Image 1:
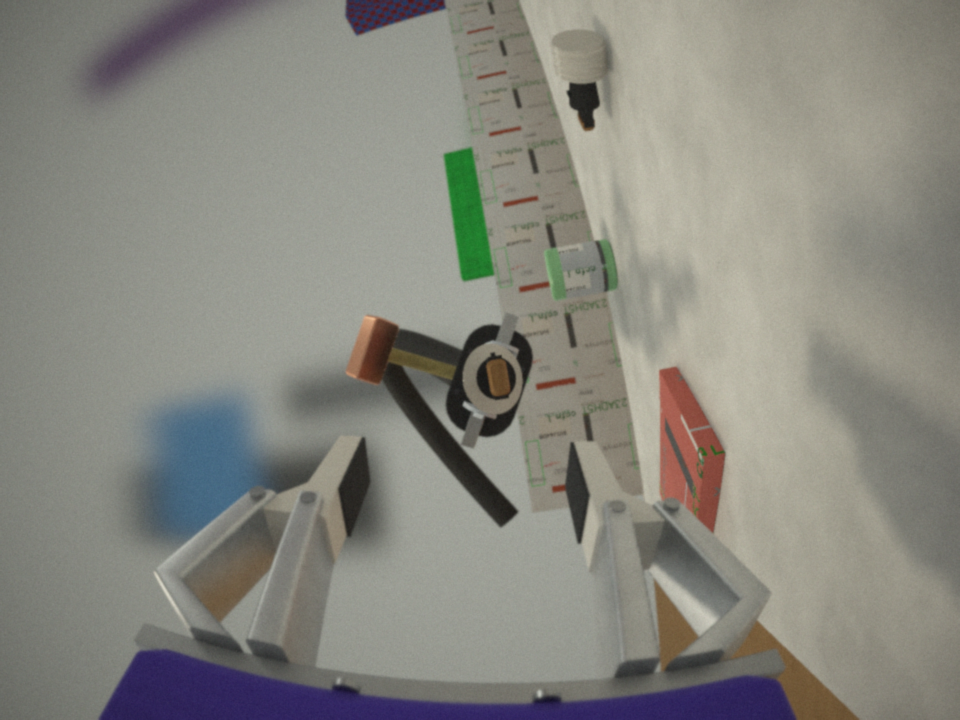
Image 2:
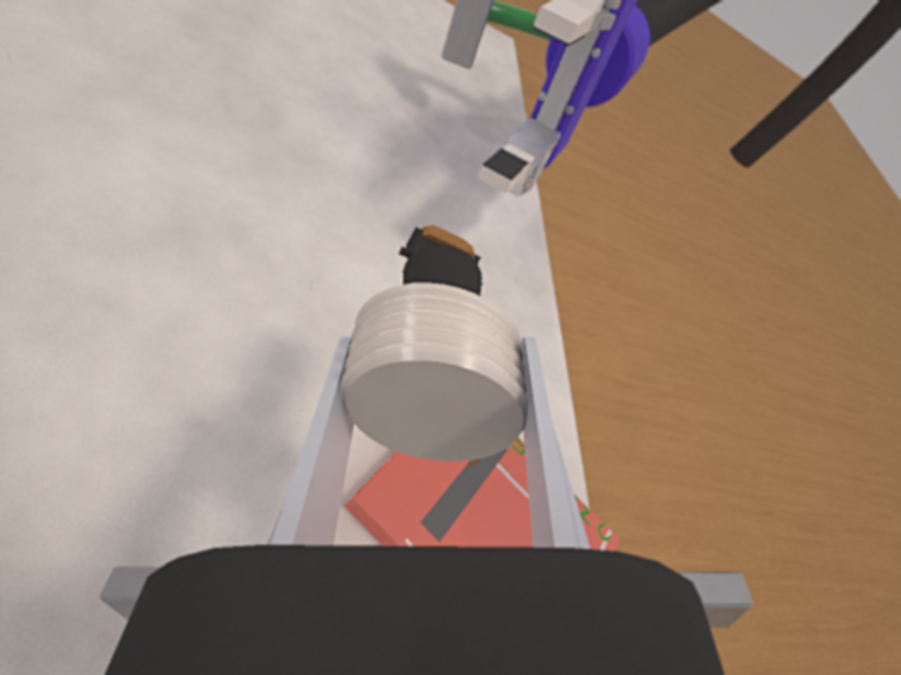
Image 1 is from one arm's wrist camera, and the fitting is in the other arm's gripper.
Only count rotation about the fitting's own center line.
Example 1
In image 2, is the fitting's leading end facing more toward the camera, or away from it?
away

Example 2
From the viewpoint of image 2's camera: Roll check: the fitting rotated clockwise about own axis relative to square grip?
yes

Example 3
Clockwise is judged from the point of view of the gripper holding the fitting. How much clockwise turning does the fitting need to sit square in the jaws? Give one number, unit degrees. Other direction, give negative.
-29

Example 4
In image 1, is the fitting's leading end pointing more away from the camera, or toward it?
toward

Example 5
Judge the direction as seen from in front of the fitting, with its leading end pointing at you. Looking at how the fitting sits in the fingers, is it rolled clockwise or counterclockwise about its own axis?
counterclockwise
